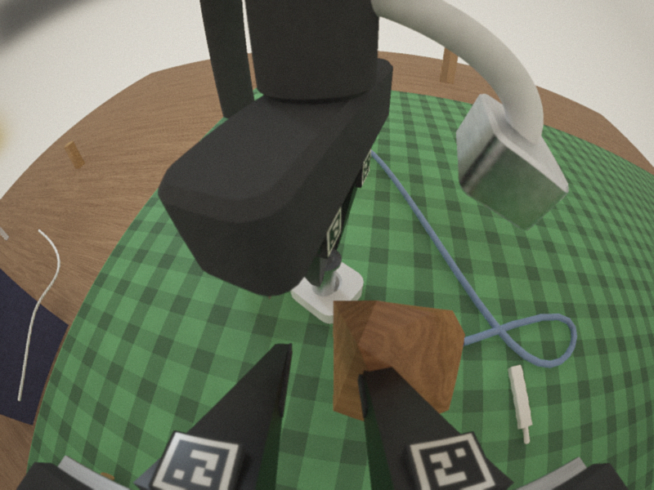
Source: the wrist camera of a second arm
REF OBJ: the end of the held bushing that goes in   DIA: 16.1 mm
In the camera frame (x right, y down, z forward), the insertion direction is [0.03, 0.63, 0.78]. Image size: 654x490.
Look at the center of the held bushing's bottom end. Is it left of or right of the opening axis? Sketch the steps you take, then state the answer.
Tip at x=323, y=287, opening at x=327, y=281
Gap along the axis ≈ 1.8 mm
Pushed straight in, it lands at x=323, y=288
Its miss has a component of 4.3 px left
Scale that way ≈ 1.4 px/mm
Offset = 4.3 / 1.4 = 3.1 mm
=> Left
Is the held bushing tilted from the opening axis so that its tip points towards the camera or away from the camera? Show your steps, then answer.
Tip at x=323, y=287
10 mm back along its center line: x=323, y=278
If it were straight, that would be at x=322, y=280
The difference has a component of 1.8 px away from the camera
At about 1.25 px/mm, that's 1.8 / 1.25 = 1.4 mm
Its top leans asin(1.4 / 10) = 8° that way, so its tip points towards the camera
=> Towards
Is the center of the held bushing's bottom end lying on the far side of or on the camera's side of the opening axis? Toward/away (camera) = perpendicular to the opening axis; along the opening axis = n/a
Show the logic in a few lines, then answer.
Tip at x=323, y=287, opening at x=327, y=281
Gap along the axis ≈ 1.8 mm
Pushed straight in, it lands at x=323, y=288
Its miss has a component of 7.2 px towards the camera
Scale that way ≈ 1.19 px/mm
Offset = 7.2 / 1.19 = 6.1 mm
=> Camera's side
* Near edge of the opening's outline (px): x=328, y=292
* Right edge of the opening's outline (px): x=339, y=280
